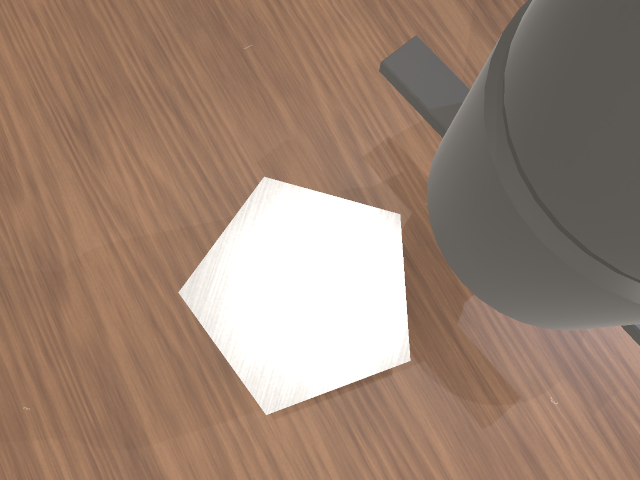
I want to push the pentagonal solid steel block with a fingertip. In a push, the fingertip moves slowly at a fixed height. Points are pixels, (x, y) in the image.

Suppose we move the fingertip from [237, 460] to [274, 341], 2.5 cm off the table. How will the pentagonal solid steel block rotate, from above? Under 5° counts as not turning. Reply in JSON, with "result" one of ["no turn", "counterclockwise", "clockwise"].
{"result": "no turn"}
